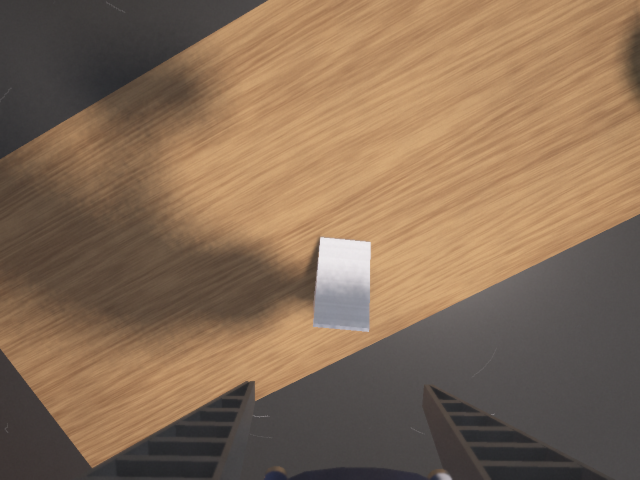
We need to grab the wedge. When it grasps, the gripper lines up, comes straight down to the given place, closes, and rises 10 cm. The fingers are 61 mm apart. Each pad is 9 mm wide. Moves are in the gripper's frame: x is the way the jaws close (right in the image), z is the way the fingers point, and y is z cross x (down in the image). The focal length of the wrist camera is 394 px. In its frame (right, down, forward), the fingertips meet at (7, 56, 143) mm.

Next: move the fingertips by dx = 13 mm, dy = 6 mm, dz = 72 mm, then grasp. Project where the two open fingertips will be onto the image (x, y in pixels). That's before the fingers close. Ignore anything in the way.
(300, 325) and (411, 327)

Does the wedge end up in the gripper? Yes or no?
Yes
